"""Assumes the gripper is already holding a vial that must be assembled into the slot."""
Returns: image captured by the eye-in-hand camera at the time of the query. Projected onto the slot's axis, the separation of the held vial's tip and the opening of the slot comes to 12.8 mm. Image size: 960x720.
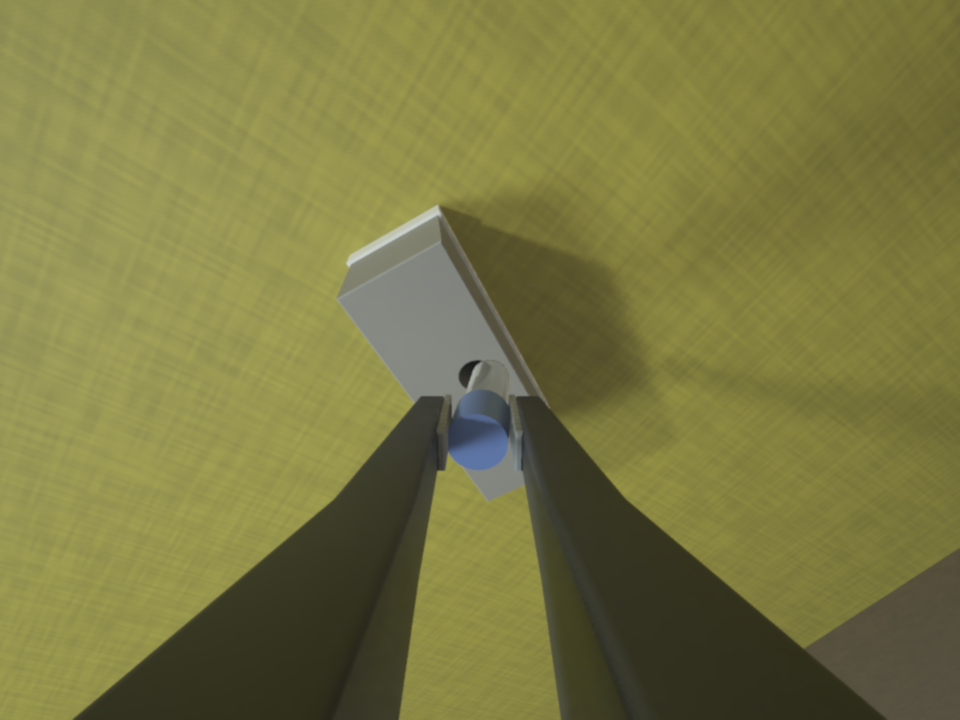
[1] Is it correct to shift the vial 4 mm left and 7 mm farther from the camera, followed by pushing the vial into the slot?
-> No. Tilt the vial's rear end 9° right and 13° farther from the camera, pivoting on its tip. Then make that move, and slide it straight in.
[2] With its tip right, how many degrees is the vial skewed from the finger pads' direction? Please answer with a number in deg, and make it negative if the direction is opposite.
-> +6
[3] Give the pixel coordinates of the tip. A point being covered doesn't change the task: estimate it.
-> [490, 376]
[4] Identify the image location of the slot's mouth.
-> [476, 375]
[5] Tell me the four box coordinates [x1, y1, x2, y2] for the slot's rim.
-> [458, 360, 494, 390]
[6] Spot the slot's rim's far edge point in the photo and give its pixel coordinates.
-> [479, 390]
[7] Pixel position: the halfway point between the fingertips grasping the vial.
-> [479, 410]
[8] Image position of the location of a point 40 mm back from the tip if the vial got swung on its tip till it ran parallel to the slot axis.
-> [514, 470]
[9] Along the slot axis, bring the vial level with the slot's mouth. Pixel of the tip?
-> [485, 355]
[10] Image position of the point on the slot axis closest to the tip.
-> [480, 397]
